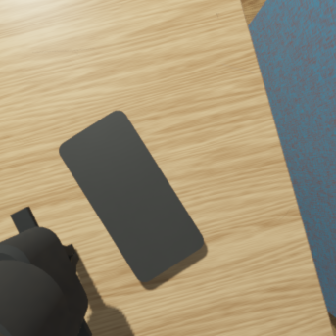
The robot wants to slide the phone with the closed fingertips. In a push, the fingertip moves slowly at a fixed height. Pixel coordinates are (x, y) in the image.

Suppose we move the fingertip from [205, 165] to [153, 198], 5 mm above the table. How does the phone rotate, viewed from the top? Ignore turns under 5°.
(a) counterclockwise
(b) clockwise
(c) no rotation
b
